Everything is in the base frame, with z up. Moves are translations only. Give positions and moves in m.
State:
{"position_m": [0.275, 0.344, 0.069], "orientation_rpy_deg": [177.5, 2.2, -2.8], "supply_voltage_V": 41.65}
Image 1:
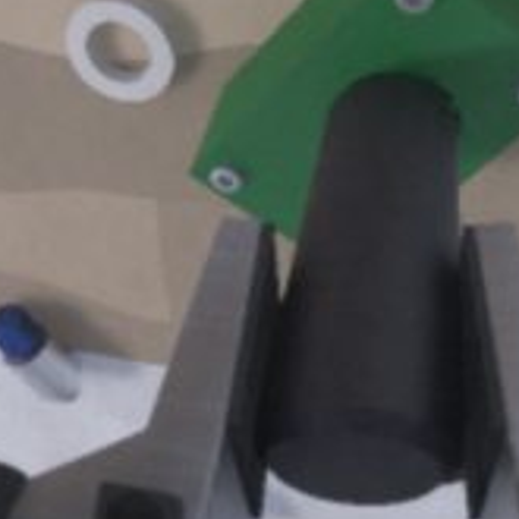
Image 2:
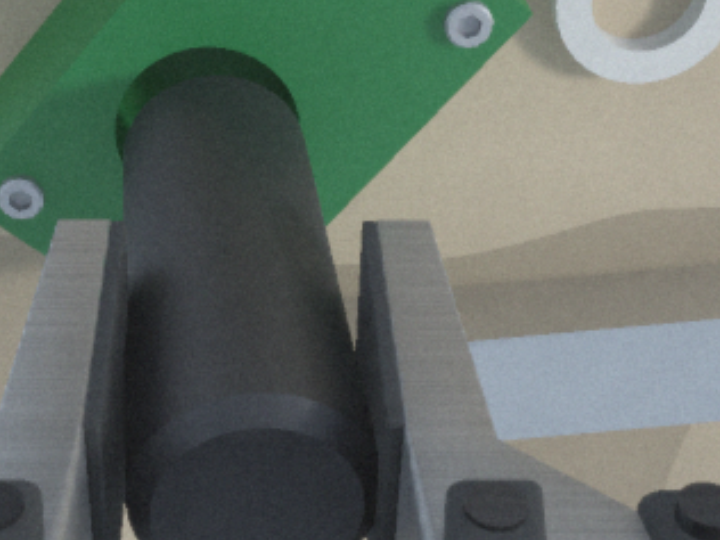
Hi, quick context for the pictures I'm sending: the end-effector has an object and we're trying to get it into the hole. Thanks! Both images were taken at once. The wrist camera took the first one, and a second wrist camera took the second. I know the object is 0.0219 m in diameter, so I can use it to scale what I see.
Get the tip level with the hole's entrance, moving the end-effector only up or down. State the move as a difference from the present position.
[0.000, 0.000, -0.002]

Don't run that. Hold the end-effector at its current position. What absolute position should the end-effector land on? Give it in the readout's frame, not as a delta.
[0.275, 0.344, 0.069]
